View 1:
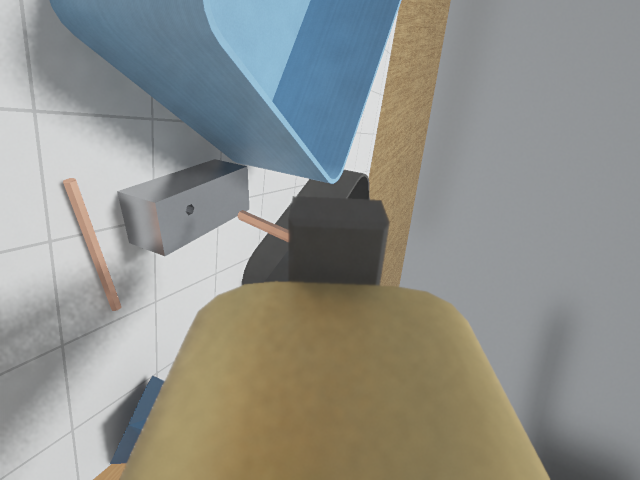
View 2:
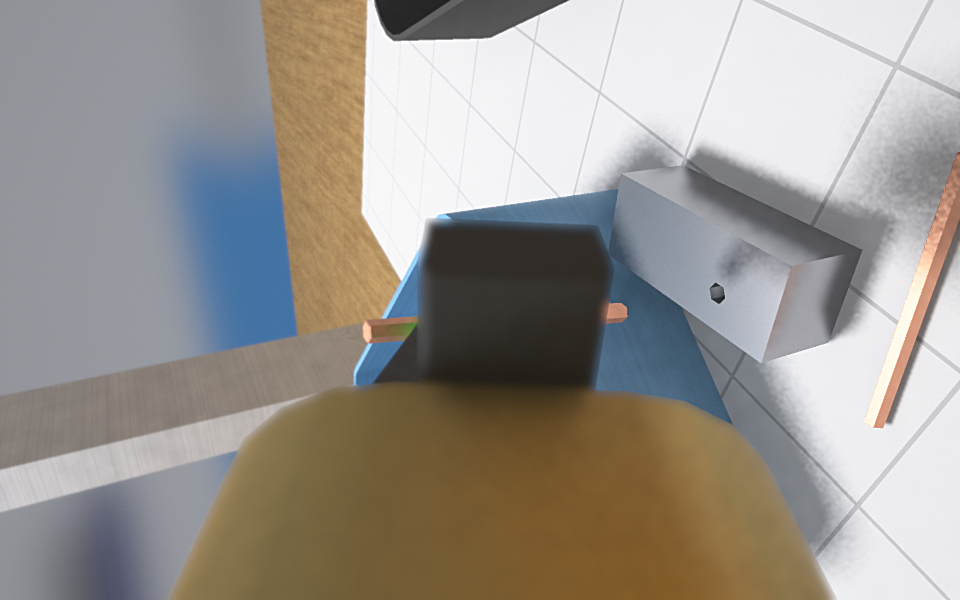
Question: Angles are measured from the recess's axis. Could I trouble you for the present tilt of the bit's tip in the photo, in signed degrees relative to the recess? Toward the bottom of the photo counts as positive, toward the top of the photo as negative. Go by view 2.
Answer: +7°
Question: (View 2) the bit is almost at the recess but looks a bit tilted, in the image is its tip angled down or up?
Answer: its tip is angled down.
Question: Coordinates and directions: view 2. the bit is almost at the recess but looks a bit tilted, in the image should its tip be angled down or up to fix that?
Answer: its tip should be angled up.
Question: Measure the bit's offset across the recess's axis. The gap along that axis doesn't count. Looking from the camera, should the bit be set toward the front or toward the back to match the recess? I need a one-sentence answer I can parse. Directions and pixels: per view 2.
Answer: It should be set toward the front.
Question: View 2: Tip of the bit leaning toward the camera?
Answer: No
